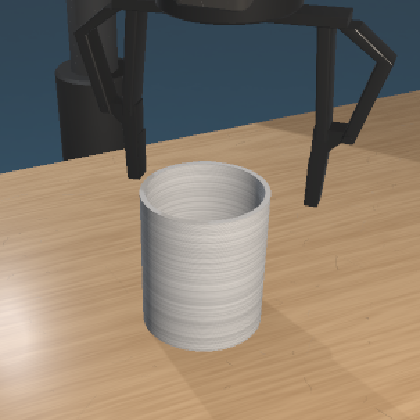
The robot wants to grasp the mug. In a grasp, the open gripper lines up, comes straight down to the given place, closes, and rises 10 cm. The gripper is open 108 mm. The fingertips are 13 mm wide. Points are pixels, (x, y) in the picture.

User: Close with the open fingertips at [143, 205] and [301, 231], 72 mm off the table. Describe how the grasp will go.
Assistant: It's held firmly, and lifts cleanly.
